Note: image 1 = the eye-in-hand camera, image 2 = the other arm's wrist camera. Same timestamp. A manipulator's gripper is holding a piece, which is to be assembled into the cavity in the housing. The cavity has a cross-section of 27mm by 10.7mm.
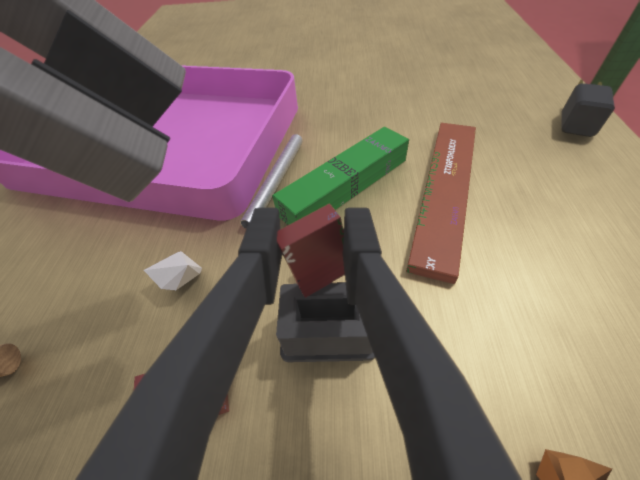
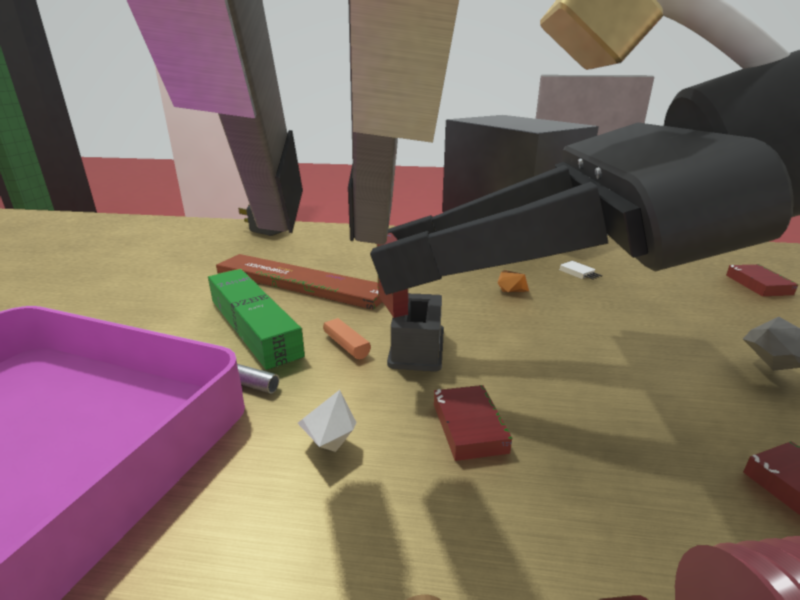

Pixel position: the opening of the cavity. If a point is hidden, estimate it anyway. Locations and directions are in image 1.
(325, 308)
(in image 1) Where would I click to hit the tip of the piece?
(324, 277)
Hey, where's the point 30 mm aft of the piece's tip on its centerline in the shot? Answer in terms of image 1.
(311, 238)
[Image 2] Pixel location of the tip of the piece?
(392, 304)
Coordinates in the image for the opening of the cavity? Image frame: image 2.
(417, 309)
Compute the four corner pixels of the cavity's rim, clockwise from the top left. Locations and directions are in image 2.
(410, 299), (428, 299), (425, 321), (406, 320)
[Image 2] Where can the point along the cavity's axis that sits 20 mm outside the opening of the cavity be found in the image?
(418, 277)
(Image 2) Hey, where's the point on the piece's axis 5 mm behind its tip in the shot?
(392, 297)
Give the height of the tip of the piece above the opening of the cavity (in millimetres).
3 mm
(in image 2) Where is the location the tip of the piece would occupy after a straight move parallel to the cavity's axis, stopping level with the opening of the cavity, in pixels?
(392, 308)
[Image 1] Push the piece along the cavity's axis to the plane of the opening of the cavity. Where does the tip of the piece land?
(324, 280)
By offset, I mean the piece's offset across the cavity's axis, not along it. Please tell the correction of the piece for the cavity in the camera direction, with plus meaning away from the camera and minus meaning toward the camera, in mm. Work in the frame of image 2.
-1 mm
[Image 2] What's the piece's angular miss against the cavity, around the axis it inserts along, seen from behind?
28 degrees counterclockwise
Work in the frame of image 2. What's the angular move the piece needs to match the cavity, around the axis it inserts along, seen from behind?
28 degrees clockwise
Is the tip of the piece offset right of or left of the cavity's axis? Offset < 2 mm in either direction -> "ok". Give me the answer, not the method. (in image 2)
Left
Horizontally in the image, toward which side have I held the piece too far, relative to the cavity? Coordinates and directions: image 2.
The left.
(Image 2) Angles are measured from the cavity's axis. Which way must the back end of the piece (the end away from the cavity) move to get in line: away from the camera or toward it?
Away from the camera
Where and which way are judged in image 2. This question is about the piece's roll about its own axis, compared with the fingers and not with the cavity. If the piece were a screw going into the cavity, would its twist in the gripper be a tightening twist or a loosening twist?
It would be a loosening twist of 28 degrees.
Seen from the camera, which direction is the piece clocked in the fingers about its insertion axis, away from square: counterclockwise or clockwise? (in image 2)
counterclockwise
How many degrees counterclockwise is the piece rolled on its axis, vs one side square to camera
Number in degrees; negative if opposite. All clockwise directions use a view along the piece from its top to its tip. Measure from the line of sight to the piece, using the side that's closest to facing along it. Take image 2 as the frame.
21
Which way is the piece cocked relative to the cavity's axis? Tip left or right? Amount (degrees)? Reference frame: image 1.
Right, 7°
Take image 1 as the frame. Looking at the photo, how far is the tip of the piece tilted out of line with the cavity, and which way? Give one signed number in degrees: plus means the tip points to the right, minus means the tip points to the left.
7°
